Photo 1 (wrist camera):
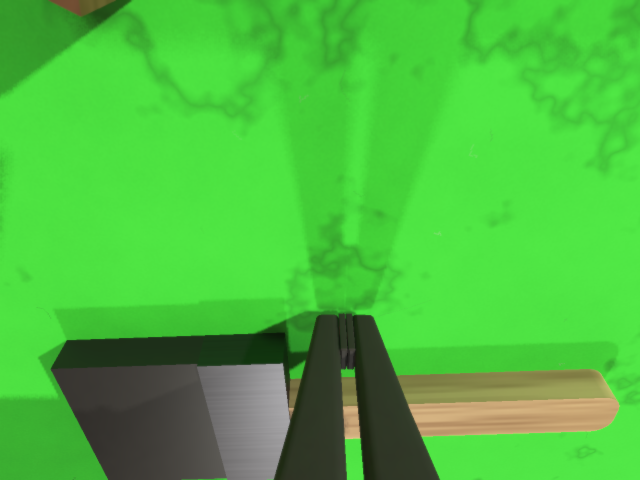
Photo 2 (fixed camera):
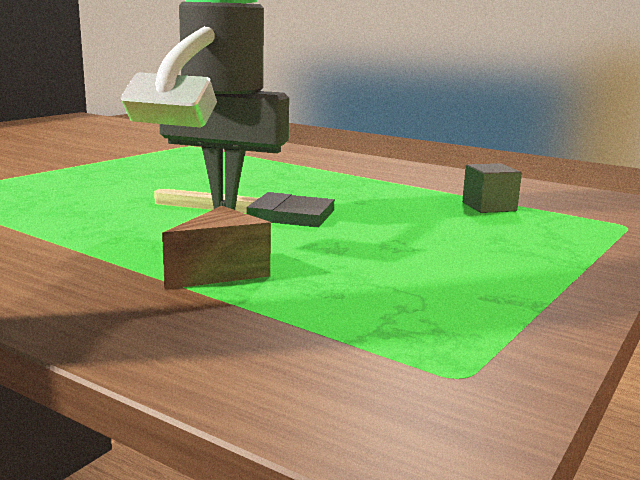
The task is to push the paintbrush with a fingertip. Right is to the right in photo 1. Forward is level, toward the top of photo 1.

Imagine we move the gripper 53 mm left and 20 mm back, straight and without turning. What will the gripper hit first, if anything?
The paintbrush

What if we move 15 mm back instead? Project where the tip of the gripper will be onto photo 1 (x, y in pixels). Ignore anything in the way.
(343, 356)
